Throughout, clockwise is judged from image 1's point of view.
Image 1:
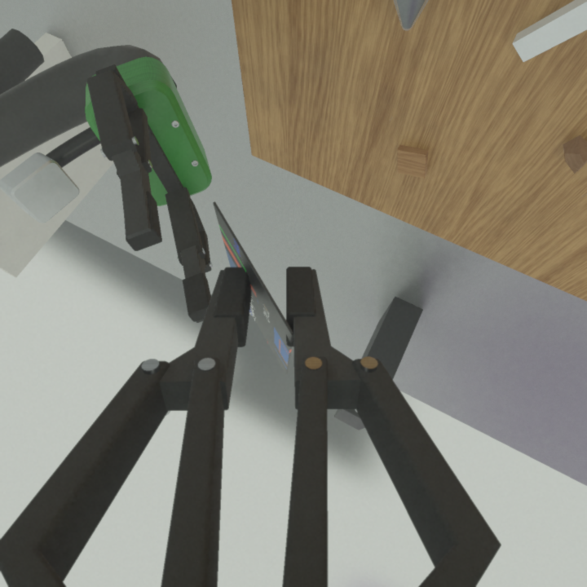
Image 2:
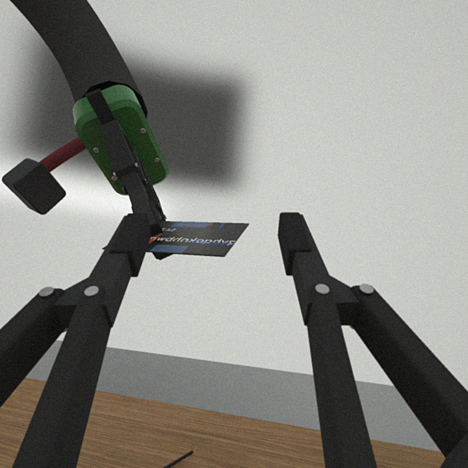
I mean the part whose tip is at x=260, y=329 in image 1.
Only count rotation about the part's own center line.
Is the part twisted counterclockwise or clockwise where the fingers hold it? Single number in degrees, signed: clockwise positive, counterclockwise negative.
-30

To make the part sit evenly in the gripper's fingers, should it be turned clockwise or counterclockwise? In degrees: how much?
30° clockwise
